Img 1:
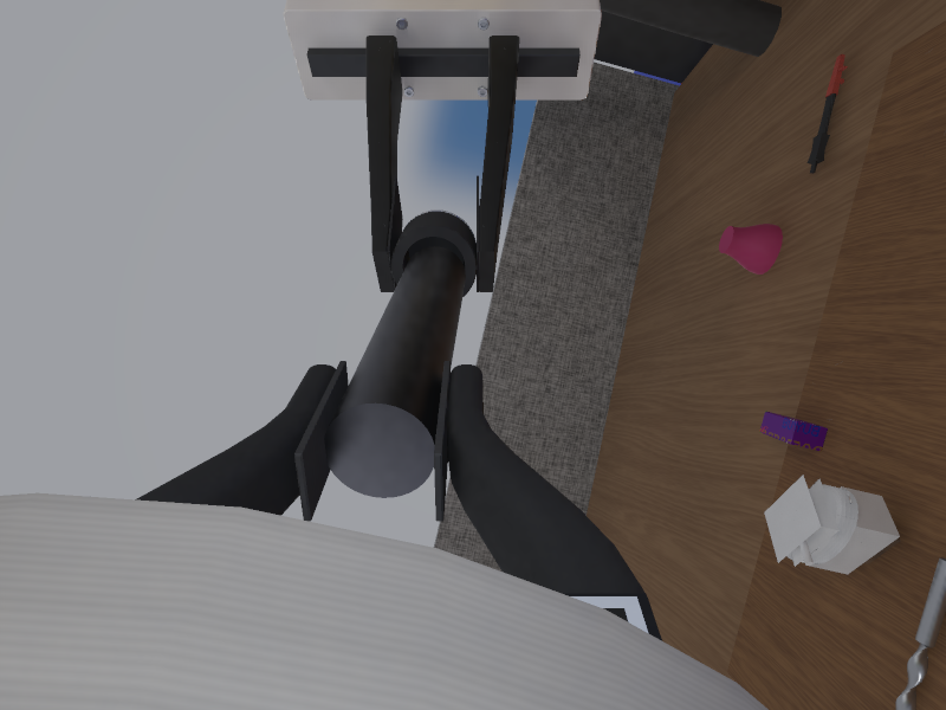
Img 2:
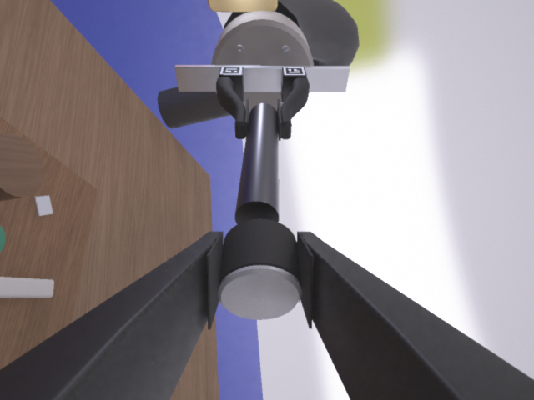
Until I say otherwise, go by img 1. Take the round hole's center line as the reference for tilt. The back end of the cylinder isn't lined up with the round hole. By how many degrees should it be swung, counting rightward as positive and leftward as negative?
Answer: +2°

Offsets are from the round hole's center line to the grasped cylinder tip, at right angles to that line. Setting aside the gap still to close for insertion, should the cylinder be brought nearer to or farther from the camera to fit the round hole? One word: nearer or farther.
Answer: farther

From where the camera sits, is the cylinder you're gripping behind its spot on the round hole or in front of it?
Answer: In front

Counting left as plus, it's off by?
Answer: -1.0 mm

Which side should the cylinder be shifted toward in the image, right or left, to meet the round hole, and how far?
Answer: Left, 1.0 mm
